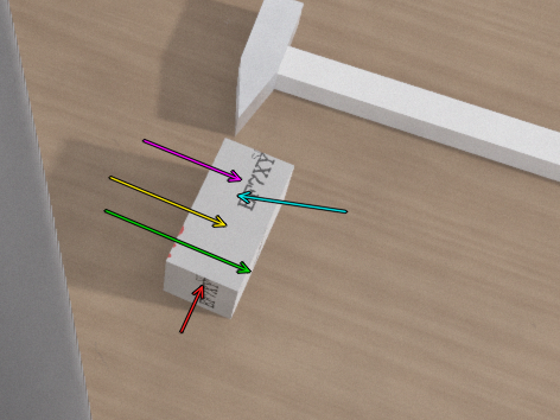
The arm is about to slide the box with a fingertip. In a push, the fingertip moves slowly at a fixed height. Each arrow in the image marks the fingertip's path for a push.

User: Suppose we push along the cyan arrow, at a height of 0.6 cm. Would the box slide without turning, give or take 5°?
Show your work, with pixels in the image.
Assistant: The push goes from (345, 211) to (239, 195).
In the image, it goes mostly left.
The center of mass is at (228, 228). Projected to the push's height, it's at (225, 239).
The push's line passes above the center of mass.
Pushing left, above the center of mass, turns it counterclockwise.
Answer: No
